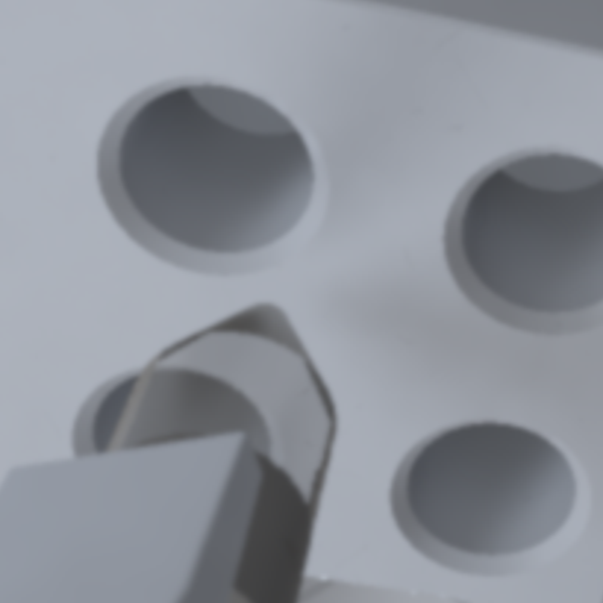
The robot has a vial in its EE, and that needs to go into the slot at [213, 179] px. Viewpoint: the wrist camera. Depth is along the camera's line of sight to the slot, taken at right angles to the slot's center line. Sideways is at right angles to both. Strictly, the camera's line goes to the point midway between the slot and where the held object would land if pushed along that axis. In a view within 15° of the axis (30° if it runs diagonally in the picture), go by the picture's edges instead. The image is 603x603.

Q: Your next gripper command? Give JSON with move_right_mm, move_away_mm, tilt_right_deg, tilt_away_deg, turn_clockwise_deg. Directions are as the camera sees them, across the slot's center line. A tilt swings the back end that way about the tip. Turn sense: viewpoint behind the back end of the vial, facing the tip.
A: {"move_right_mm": -10.8, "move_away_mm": -11.1, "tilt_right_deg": 1, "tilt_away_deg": 1, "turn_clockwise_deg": 0}
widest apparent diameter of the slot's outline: 200 px
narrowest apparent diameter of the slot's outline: 165 px
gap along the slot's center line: 8 mm
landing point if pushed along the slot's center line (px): (277, 284)
